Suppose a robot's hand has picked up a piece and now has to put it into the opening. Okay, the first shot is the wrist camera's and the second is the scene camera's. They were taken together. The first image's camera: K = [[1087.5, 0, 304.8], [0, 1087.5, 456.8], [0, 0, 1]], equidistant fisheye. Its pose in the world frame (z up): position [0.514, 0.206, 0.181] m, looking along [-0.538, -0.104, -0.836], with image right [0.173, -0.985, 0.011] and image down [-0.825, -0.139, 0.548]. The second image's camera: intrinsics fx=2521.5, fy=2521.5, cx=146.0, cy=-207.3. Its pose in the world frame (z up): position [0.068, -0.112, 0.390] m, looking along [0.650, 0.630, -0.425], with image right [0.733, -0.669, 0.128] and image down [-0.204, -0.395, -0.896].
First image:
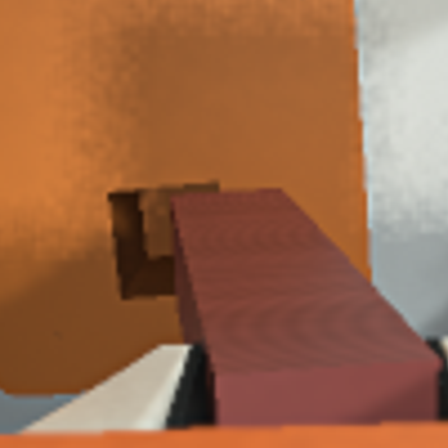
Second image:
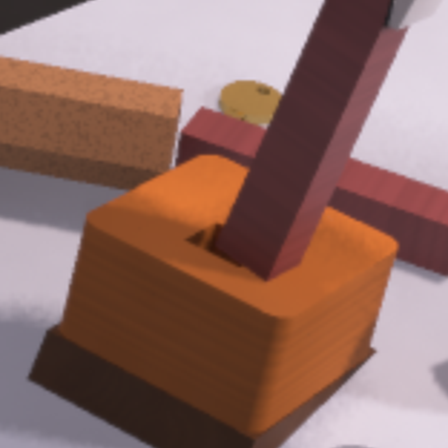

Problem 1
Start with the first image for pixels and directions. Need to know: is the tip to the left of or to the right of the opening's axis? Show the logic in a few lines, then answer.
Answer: Tip at (228, 245), opening at (168, 241)
Gap along the axis ≈ 1.4 mm
Pushed straight in, it lands at (229, 243)
Its miss has a component of 60.3 px to the right
Scale that way ≈ 7.04 px/mm
Offset = 60.3 / 7.04 = 8.6 mm
So: right
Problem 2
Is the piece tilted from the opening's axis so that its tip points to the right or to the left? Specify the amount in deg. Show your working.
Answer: Tip at (228, 245)
50 mm back along its center line: (274, 347)
If it were straight, that would be at (192, 355)
The difference has a component of 81.8 px to the right
At about 10.37 px/mm, that's 81.8 / 10.37 = 7.9 mm
Its rear end leans asin(7.9 / 50) = 9° that way, so its tip points to the left
So: left, 9 deg
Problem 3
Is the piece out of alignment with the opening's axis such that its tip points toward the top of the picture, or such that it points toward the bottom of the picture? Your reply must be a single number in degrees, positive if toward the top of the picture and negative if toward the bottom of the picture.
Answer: -1
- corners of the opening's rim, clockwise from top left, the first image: (107, 192), (219, 181), (229, 290), (120, 299)
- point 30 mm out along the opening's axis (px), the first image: (137, 295)
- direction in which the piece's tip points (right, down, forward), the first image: [-0.16, -0.38, 0.91]
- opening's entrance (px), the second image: (228, 244)
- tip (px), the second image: (257, 255)
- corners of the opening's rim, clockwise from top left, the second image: (184, 240), (216, 221), (272, 248), (240, 267)
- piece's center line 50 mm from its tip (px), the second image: (336, 81)
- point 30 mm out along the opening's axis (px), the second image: (257, 132)
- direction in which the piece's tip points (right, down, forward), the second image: [-0.35, 0.87, 0.35]
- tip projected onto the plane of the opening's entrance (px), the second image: (256, 260)
